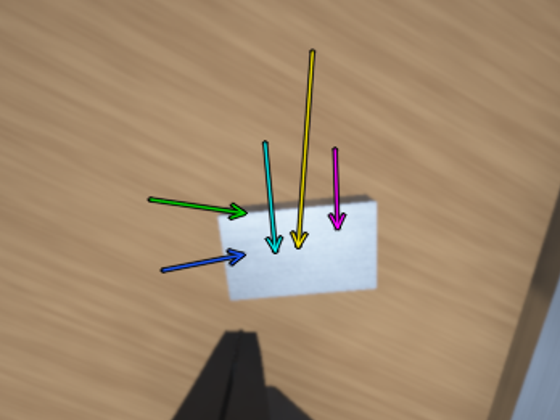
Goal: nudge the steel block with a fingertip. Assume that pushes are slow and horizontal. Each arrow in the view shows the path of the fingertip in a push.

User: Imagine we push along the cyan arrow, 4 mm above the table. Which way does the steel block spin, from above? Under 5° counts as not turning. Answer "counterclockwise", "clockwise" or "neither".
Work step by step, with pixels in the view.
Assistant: The push goes from [265, 142] to [275, 251].
In the view, it goes mostly down.
The center of mass is at [298, 246].
The push's line passes left of the center of mass.
Pushing down, left of the center of mass, turns it counterclockwise.
Answer: counterclockwise
